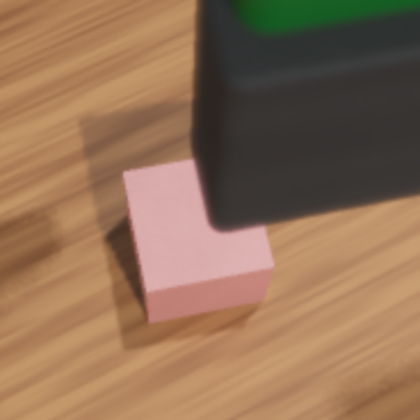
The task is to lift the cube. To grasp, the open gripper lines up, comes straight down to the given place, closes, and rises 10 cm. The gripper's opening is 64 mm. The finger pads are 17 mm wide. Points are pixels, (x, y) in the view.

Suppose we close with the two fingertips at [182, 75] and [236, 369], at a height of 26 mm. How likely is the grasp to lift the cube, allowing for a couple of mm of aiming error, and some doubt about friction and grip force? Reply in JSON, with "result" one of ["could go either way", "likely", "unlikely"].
{"result": "could go either way"}
